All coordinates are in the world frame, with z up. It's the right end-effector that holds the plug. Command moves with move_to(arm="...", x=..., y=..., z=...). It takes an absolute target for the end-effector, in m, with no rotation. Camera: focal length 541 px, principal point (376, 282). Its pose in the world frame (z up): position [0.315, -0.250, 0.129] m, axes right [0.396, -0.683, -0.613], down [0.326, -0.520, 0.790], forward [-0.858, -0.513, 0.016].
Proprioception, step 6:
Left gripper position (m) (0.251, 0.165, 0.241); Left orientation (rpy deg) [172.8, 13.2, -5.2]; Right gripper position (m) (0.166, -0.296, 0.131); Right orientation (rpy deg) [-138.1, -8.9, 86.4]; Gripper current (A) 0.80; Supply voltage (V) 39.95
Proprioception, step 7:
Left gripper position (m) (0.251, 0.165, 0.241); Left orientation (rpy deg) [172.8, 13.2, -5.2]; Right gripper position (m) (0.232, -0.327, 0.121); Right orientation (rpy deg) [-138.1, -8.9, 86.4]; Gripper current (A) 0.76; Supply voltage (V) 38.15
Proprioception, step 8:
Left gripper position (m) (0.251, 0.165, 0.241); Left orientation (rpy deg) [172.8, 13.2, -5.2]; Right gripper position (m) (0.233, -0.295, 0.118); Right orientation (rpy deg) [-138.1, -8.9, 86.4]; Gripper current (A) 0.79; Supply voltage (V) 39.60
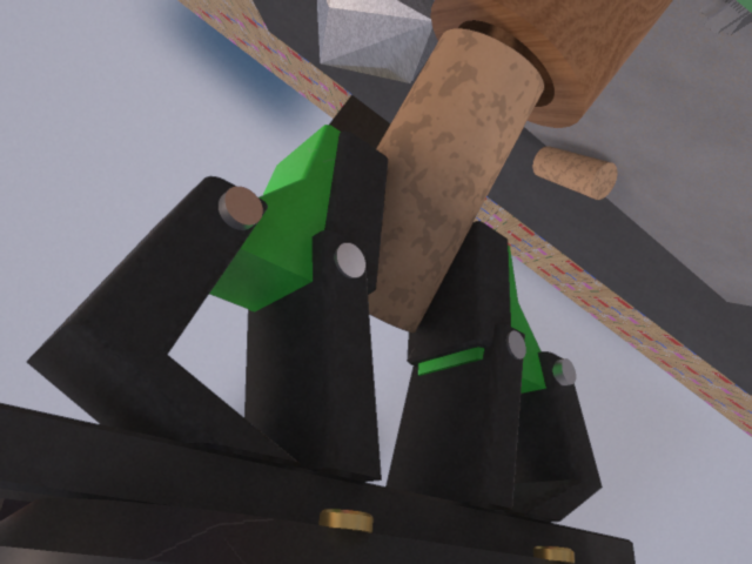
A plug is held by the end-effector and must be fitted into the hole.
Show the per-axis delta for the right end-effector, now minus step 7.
(0.001, 0.032, -0.003)

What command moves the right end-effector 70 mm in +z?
move_to(arm="right", x=0.233, y=-0.295, z=0.188)

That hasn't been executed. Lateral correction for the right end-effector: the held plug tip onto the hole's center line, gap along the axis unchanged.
move_to(arm="right", x=0.230, y=-0.298, z=0.118)
